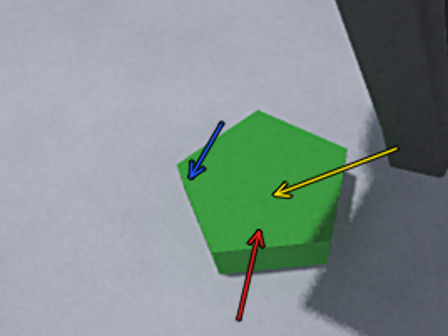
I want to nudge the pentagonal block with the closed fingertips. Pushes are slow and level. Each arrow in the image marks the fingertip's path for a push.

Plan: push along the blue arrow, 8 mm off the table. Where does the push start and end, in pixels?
From (221, 123) to (190, 176)

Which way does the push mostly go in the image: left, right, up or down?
down

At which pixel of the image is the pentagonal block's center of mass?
(265, 193)

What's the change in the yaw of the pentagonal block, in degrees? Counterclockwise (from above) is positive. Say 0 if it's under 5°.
19
